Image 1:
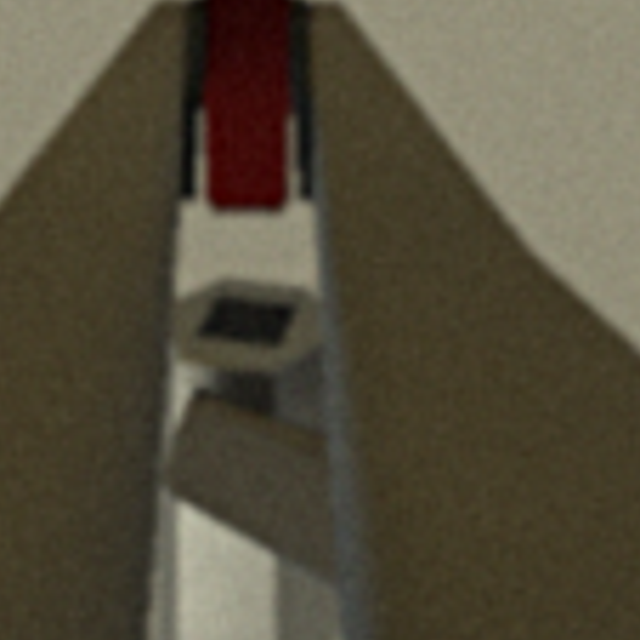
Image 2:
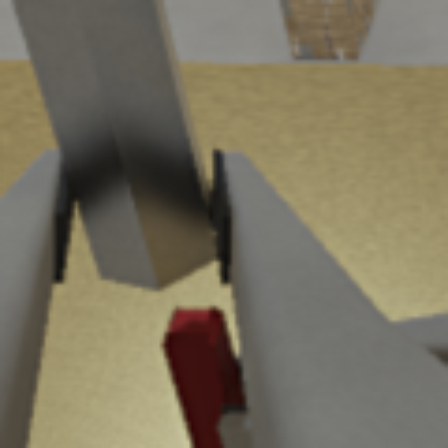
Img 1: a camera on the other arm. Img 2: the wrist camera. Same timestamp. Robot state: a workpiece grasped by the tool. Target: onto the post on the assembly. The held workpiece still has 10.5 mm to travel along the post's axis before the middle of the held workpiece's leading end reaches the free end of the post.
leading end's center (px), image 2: (160, 249)
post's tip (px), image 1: (247, 202)
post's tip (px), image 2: (190, 320)
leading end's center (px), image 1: (247, 321)
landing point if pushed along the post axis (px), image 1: (248, 194)
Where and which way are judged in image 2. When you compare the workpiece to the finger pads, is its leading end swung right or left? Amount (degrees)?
14° right
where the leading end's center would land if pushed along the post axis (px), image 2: (180, 320)
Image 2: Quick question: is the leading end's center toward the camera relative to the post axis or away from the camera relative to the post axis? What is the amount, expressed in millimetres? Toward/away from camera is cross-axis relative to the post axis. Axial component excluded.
0.4 mm away
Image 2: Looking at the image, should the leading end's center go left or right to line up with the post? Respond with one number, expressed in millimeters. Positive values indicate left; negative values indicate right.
-1.2
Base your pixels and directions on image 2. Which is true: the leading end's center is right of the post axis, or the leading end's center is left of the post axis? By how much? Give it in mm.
1.2 mm left
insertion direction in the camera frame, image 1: [0.00, -0.97, -0.26]
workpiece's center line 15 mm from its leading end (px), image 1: (246, 492)
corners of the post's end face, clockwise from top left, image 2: (174, 304), (217, 304), (207, 336), (163, 336)
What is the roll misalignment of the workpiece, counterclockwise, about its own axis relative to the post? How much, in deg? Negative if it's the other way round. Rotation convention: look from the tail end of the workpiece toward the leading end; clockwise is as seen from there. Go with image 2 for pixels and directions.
+14
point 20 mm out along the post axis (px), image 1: (246, 439)
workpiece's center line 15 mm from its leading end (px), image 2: (128, 137)
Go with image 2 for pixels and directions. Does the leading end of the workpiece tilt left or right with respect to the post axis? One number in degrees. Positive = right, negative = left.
0
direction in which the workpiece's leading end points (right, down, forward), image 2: [0.22, 0.85, 0.49]
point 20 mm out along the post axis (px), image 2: (151, 179)
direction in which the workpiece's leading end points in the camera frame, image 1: [0.00, -0.97, -0.26]
